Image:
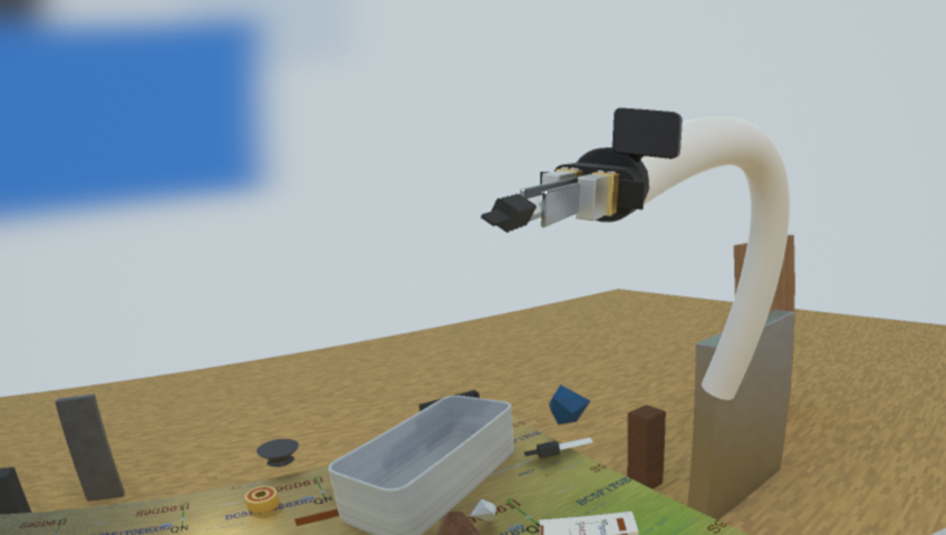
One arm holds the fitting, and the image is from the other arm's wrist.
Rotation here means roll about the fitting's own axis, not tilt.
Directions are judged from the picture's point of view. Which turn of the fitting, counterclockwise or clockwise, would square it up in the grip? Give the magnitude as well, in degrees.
26 degrees counterclockwise

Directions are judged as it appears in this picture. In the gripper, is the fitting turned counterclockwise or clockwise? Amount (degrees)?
26 degrees clockwise

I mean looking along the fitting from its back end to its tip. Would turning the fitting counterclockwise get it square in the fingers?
No

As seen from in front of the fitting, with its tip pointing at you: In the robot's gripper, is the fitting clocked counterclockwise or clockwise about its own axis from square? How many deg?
26 degrees clockwise
